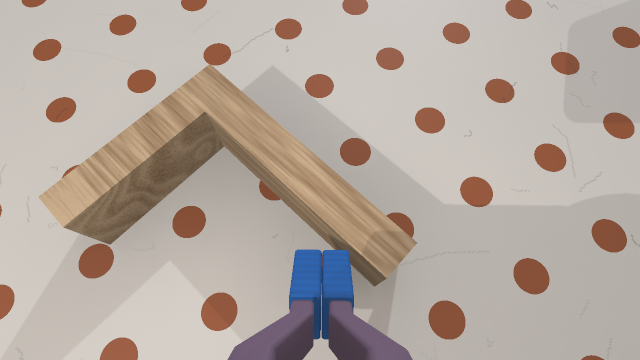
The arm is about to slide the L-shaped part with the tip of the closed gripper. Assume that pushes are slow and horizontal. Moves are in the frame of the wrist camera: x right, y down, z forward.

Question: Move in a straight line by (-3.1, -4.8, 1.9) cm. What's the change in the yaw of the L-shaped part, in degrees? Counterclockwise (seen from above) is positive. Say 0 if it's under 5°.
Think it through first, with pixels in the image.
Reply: The push goes from (321, 269) to (236, 127).
In the image, it goes mostly up.
The center of mass is at (236, 171). Projected to the push's height, it's at (231, 162).
The push's line passes right of the center of mass.
Pushing up, right of the center of mass, turns it counterclockwise.
Answer: 20

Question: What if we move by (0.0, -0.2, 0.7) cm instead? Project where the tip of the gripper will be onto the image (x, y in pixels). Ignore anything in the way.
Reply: (321, 258)

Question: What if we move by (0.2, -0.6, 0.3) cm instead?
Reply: (328, 248)
